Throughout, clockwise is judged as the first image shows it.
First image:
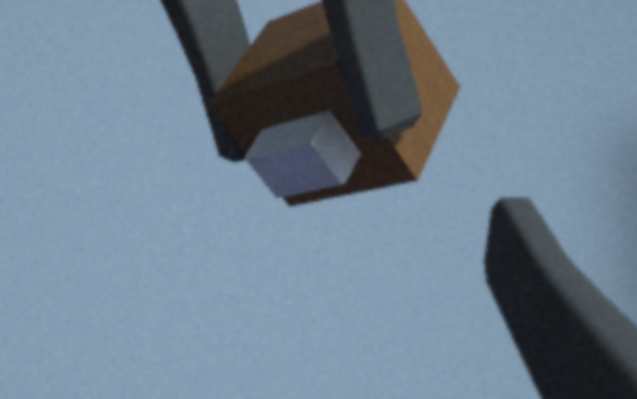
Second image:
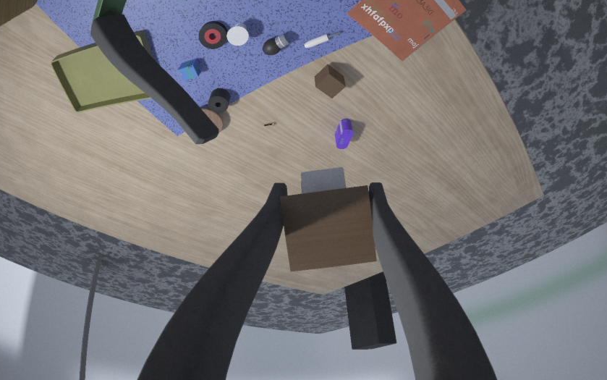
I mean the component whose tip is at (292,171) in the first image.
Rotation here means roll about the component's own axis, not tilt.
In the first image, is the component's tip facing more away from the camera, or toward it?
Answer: Toward
